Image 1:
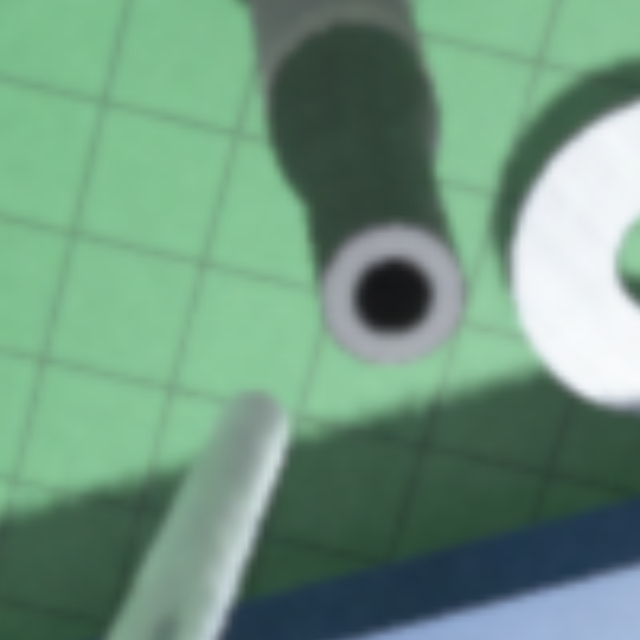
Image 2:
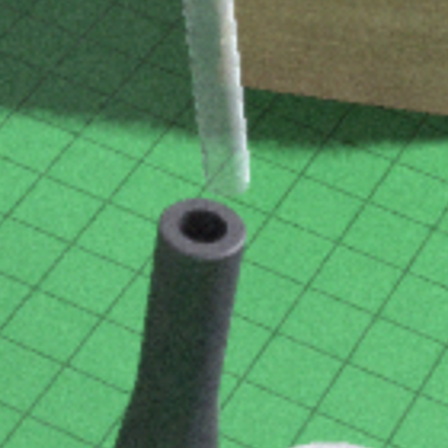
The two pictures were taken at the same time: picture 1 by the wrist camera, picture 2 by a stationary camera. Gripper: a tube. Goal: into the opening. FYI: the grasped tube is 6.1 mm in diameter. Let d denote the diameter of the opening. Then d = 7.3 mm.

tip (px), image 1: [252, 426]
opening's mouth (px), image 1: [392, 296]
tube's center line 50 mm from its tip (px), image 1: [196, 559]
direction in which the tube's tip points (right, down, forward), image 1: [0.12, -0.37, 0.92]
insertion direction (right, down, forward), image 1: [0.00, -0.53, 0.85]
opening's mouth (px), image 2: [202, 226]
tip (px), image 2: [227, 180]
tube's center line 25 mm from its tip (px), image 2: [212, 42]
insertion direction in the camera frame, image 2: [-0.08, 0.72, 0.68]
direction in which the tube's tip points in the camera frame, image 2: [0.12, 0.67, 0.73]
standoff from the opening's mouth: 20.9 mm
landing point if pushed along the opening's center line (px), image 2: [208, 291]
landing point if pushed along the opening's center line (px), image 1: [242, 340]
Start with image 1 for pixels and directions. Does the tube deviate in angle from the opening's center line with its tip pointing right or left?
right
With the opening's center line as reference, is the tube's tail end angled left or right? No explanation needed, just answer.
left
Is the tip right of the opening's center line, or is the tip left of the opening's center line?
left
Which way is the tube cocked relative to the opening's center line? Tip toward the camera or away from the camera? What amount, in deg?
away, 11°
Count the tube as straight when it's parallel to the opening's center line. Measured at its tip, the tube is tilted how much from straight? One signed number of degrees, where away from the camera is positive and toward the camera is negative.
+11°
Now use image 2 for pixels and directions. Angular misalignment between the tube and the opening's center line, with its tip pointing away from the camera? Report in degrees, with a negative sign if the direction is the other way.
6
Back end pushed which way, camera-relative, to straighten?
Away from the camera.
